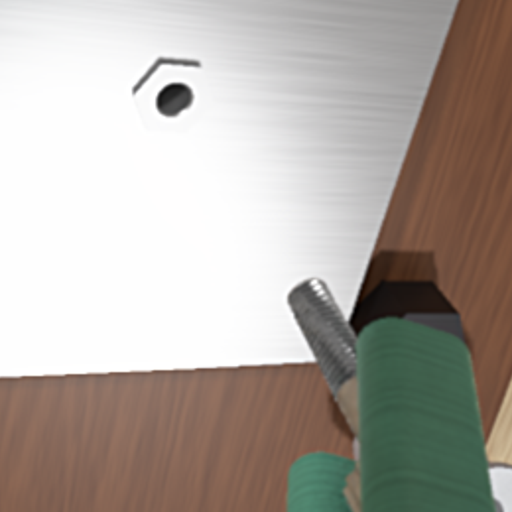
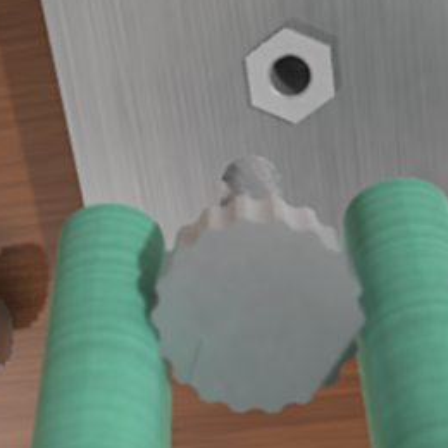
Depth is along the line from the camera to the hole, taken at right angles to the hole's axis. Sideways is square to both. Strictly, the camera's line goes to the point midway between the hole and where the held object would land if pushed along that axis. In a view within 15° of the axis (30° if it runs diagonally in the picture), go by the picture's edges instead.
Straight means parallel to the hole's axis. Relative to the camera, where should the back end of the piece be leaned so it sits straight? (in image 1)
Toward the camera
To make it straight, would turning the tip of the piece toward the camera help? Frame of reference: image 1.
No
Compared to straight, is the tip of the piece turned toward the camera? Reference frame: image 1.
Yes
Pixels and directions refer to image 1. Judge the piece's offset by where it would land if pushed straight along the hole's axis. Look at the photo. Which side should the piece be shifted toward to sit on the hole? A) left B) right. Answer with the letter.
A
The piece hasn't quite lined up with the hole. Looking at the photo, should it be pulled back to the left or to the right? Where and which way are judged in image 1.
It should be pulled back to the left.
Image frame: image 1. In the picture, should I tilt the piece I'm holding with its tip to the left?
Yes
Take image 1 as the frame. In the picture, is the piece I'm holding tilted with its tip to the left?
No
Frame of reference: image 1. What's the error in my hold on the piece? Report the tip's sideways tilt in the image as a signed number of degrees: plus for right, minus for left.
4°
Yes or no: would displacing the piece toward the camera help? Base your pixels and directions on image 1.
Yes
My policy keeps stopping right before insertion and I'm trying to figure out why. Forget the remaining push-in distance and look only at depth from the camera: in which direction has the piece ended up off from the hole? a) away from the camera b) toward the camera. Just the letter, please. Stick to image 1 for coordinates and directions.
a
